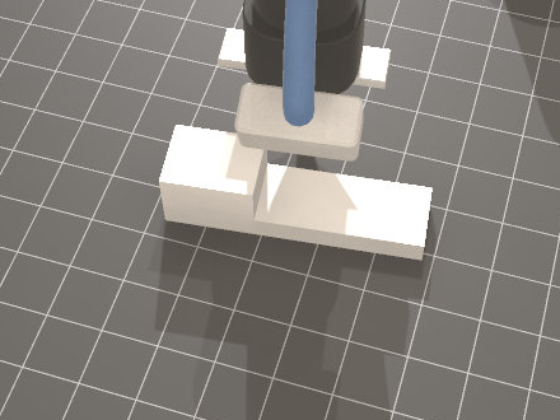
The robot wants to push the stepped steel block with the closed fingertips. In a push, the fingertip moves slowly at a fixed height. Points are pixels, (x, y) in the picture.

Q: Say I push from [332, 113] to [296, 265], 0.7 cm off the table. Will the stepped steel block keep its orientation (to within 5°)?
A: No
